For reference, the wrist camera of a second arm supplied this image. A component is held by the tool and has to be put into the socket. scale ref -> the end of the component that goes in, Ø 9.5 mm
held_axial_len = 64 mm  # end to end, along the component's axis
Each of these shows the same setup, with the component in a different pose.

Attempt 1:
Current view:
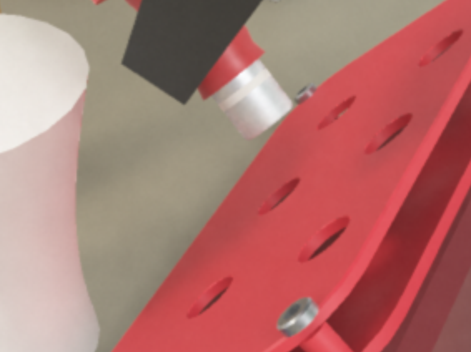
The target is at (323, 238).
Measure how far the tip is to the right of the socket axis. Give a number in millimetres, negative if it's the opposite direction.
5.9

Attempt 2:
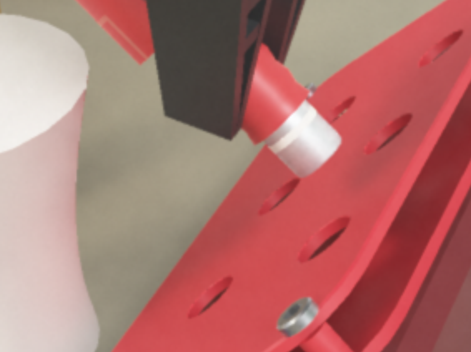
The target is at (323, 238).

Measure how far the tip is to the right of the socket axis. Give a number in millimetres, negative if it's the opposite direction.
8.3

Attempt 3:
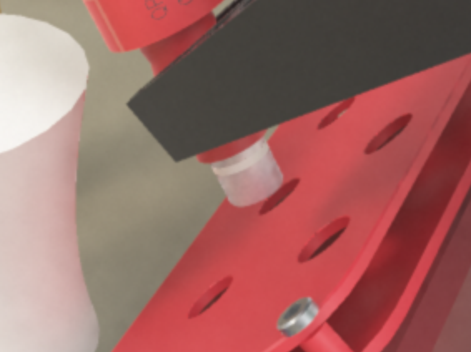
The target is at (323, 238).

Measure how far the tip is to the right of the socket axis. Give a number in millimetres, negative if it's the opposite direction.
-2.7

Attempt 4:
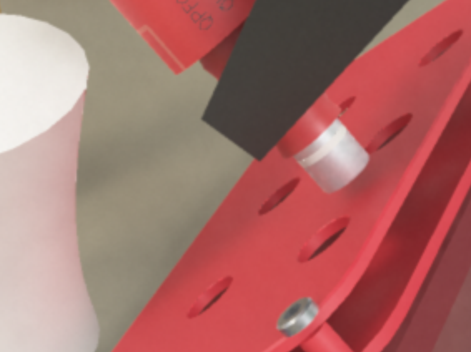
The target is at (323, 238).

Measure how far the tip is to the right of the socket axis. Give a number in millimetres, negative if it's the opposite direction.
9.9

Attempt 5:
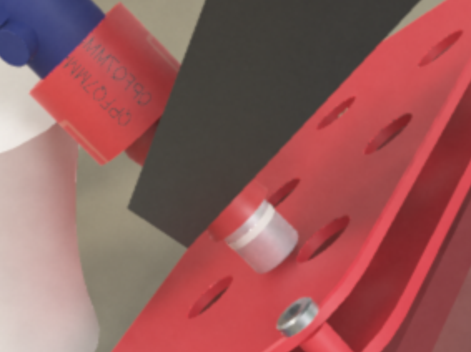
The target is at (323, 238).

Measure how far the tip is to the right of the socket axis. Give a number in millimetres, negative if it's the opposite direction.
-7.1

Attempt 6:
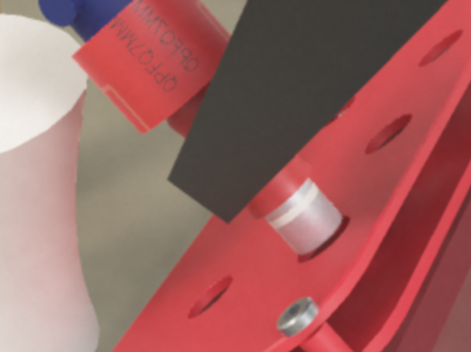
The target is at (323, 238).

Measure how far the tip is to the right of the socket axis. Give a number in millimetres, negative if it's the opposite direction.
0.0

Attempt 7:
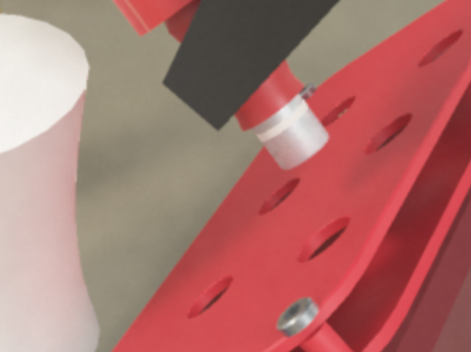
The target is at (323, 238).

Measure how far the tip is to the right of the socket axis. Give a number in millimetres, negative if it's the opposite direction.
7.1

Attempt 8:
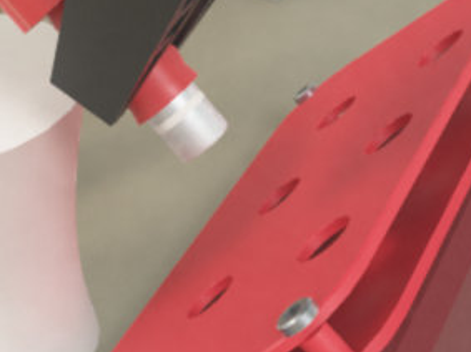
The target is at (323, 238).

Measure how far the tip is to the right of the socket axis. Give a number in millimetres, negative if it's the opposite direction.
-3.7
